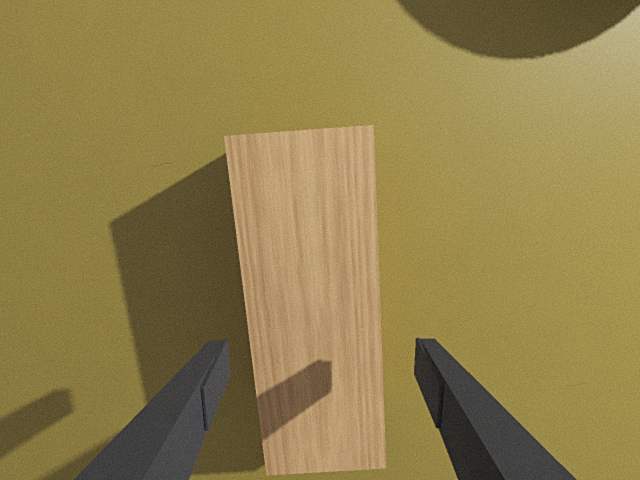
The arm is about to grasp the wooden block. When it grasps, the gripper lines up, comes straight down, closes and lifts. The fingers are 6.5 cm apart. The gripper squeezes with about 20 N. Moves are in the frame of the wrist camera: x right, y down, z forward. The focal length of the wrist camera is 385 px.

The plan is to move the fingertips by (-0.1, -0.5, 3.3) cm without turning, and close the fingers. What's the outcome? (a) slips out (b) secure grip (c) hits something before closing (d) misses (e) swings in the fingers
b
